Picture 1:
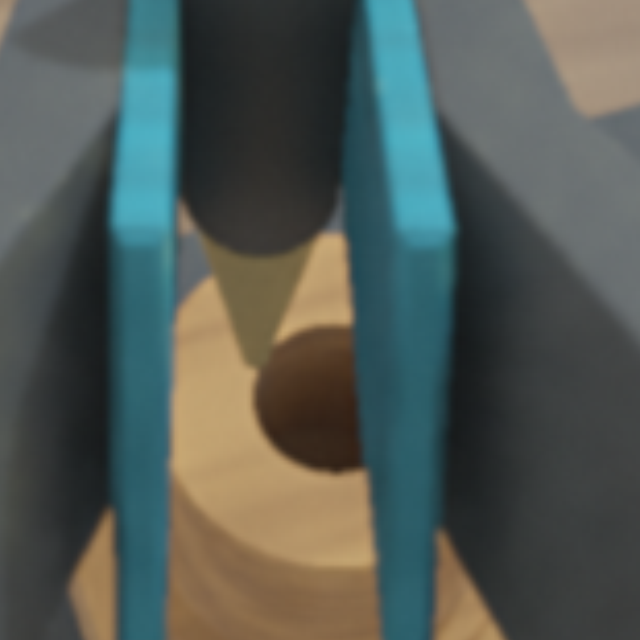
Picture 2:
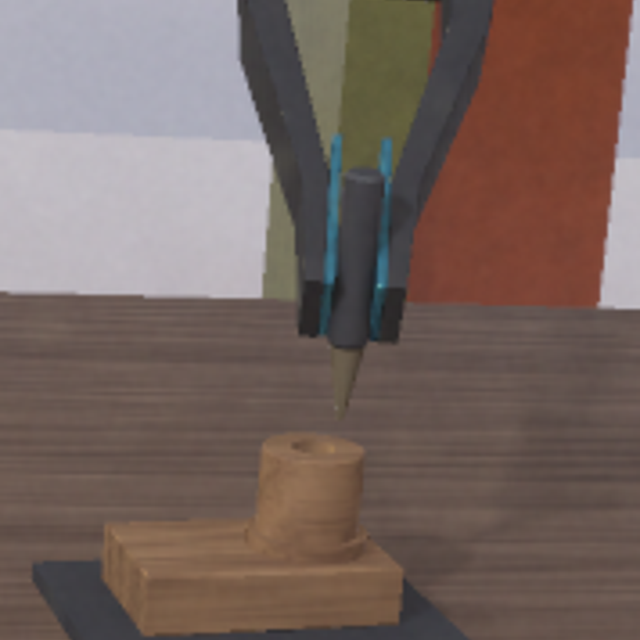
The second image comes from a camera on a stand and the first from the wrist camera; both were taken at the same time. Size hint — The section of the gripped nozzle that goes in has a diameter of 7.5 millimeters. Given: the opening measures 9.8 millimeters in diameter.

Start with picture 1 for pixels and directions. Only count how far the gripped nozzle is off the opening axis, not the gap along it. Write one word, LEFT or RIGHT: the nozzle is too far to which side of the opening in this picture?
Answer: LEFT

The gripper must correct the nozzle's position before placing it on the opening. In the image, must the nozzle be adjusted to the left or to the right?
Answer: To the right

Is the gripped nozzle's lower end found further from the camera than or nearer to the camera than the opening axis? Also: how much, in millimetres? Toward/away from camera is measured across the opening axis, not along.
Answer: 1 mm nearer

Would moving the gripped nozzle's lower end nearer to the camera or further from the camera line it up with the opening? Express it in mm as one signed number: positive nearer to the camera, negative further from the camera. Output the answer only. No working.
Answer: -1

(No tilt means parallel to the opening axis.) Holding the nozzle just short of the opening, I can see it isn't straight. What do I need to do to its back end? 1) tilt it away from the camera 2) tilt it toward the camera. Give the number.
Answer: 2

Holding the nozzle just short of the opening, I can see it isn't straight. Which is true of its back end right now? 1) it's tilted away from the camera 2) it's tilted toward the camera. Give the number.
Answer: 1

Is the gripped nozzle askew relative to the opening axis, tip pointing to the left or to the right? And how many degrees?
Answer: 1° right
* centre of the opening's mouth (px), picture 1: [333, 398]
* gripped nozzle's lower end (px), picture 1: [254, 357]
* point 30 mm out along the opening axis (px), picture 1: [363, 169]
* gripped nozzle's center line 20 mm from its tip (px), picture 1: [261, 164]
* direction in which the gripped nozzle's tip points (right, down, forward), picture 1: [0.00, 0.59, 0.81]
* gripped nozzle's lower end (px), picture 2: [339, 420]
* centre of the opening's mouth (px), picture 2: [314, 447]
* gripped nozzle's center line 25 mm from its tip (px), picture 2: [351, 307]
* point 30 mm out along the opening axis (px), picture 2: [326, 308]
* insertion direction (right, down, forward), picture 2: [-0.09, 0.97, 0.22]
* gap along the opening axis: 6 mm
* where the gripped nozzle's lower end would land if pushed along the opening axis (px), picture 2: [337, 449]
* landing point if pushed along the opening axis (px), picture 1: [251, 399]
